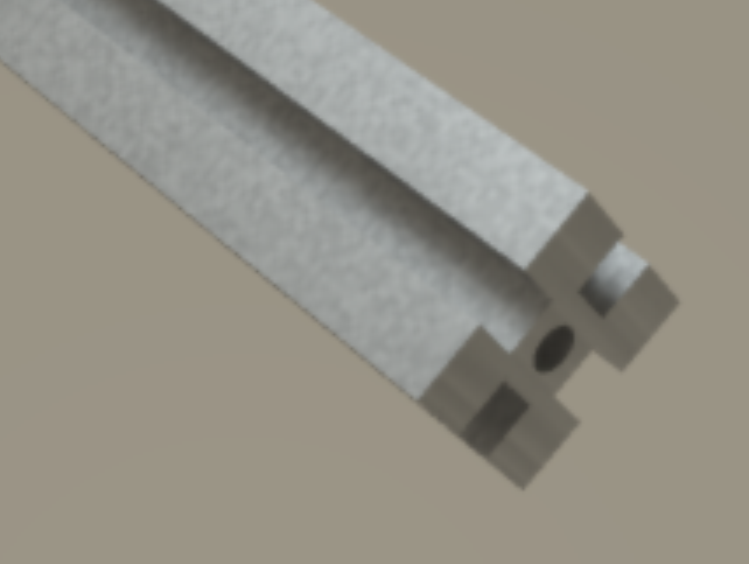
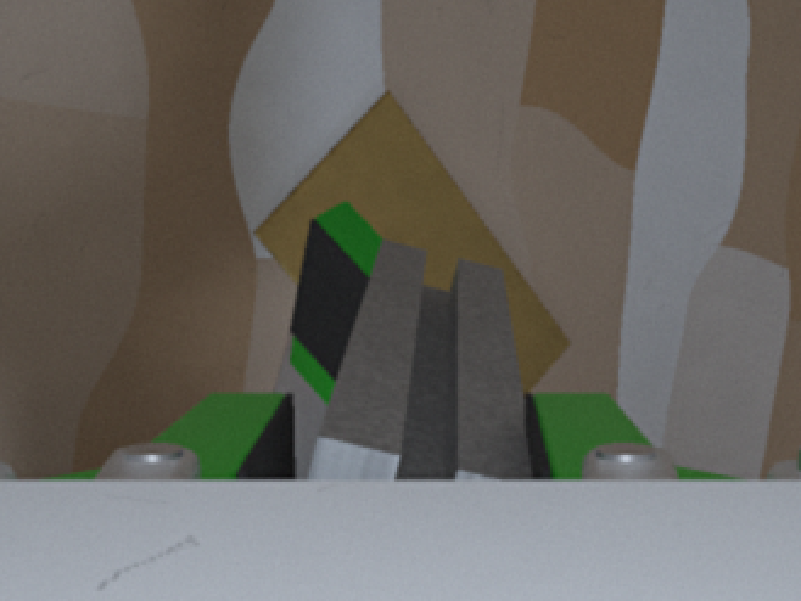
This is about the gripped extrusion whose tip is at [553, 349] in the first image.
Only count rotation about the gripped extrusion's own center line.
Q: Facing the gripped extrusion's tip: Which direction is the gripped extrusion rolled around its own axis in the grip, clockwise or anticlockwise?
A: Anticlockwise
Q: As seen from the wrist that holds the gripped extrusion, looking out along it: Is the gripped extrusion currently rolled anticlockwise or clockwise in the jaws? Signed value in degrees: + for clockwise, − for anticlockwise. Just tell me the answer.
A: 14
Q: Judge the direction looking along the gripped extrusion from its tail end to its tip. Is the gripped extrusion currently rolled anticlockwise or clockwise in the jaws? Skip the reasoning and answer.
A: Clockwise
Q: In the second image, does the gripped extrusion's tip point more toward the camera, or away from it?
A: Away
